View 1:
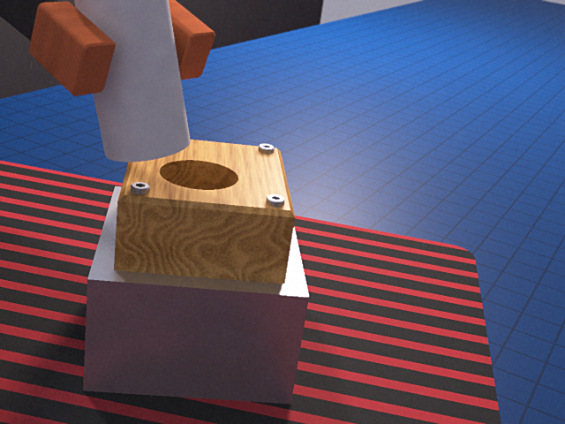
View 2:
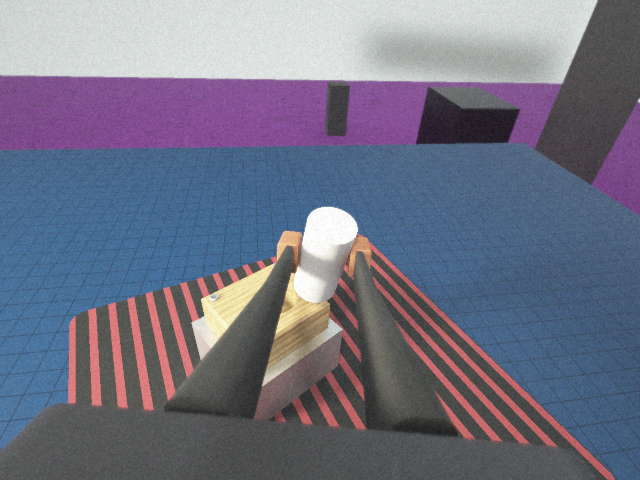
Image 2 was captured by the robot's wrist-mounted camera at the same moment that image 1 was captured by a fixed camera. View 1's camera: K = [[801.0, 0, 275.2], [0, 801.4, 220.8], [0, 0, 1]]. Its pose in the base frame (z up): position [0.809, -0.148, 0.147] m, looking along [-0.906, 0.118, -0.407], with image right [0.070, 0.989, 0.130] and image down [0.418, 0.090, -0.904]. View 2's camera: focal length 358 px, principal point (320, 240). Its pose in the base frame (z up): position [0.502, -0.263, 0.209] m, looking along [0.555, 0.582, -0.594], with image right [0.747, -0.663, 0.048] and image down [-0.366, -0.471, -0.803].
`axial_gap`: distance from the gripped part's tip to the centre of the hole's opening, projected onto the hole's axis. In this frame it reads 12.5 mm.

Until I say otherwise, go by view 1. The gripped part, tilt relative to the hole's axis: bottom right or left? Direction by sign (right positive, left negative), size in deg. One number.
14

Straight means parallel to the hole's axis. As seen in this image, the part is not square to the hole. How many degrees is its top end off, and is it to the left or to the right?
14 degrees, to the left

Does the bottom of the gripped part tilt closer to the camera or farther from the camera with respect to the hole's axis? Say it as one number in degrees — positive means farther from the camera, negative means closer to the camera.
-2

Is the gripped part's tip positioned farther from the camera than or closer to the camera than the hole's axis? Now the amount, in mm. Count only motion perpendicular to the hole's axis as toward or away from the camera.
Closer, 15.5 mm

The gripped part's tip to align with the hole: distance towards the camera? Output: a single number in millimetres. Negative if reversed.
-15.5
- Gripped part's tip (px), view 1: (148, 147)
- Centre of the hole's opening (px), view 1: (199, 174)
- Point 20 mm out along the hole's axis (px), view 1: (205, 109)
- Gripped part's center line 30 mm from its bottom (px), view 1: (128, 36)
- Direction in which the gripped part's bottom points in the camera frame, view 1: [0.11, 0.91, 0.40]
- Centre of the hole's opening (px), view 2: (276, 298)
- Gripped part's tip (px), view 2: (314, 284)
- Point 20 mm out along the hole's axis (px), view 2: (275, 272)
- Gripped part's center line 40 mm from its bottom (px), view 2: (329, 235)
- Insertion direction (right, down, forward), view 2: [-0.05, 0.80, 0.59]
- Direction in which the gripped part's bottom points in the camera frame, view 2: [-0.18, 0.66, 0.73]
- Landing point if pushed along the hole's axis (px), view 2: (313, 300)
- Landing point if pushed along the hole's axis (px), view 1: (145, 189)

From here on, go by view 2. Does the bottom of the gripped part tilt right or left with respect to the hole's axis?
Left
